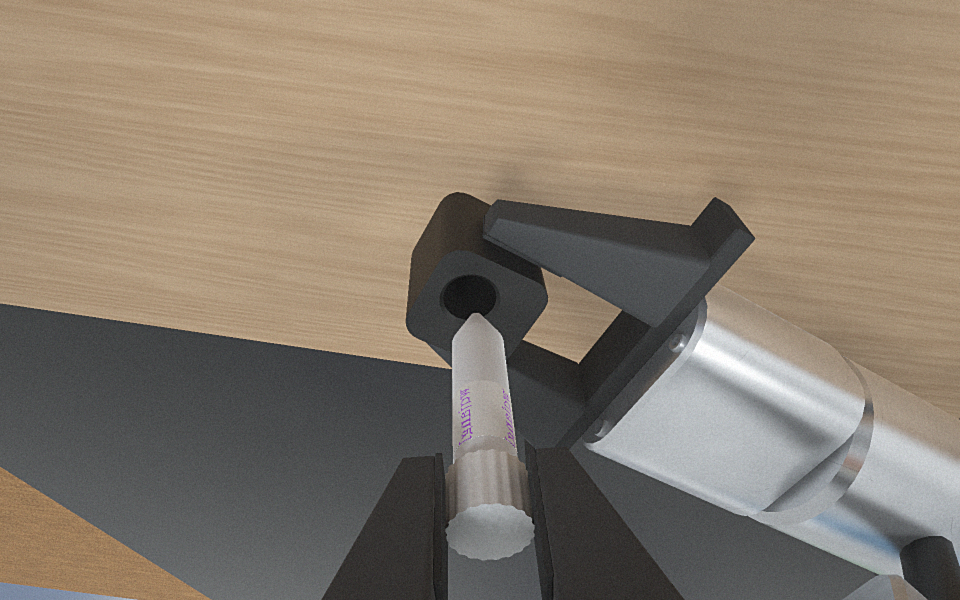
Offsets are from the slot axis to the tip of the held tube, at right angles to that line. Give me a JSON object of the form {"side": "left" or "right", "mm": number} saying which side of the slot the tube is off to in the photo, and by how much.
{"side": "right", "mm": 1.2}
